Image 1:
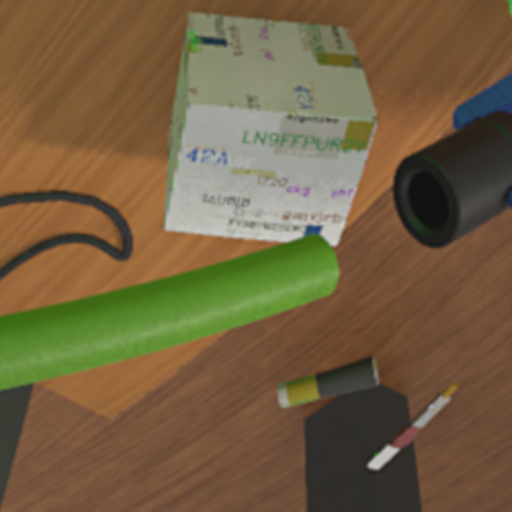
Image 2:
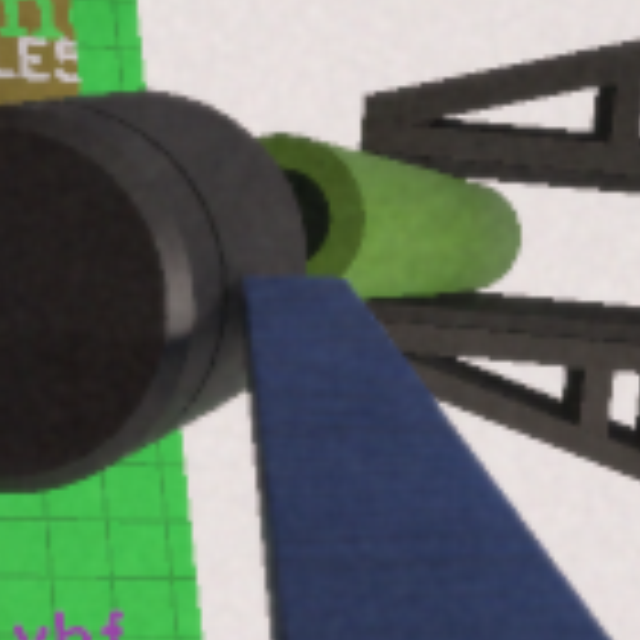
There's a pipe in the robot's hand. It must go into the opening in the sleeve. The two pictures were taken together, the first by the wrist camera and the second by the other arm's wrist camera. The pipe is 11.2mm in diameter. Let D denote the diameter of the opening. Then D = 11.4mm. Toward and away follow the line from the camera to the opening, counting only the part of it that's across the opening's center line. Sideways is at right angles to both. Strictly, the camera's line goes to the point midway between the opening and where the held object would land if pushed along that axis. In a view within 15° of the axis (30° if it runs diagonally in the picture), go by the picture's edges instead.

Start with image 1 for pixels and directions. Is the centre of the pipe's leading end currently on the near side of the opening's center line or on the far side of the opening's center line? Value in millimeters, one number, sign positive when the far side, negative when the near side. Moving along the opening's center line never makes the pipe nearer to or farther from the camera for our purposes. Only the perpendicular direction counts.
-0.6

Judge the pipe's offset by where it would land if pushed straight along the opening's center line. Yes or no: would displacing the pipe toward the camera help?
No

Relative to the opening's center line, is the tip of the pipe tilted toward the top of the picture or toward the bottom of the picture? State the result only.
down
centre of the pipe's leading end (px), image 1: (318, 264)
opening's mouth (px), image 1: (424, 202)
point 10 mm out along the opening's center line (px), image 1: (385, 222)
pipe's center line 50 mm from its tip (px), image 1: (43, 343)
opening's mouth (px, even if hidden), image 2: (145, 257)
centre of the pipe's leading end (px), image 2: (280, 218)
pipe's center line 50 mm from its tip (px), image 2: (388, 229)
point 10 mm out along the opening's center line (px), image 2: (191, 243)
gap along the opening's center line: 26.7 mm
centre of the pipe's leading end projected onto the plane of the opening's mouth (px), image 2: (171, 253)
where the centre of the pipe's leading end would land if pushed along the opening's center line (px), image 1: (429, 208)
